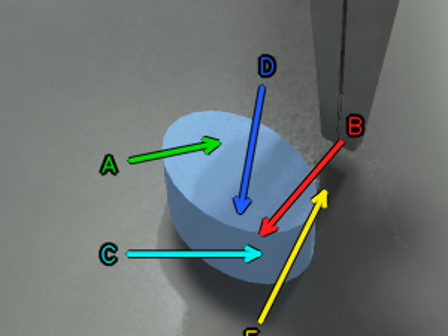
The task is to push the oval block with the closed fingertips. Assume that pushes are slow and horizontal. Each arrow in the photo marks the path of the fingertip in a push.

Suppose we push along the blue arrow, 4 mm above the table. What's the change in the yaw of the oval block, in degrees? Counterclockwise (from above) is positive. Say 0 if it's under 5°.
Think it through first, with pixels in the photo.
The push goes from [262, 87] to [240, 211].
In the photo, it goes mostly down.
The center of mass is at [238, 195]. Projected to the push's height, it's at [239, 214].
The push's line passes through the center of mass.
Pushing down, through the center of mass, slides it with almost no turn.
Answer: 0
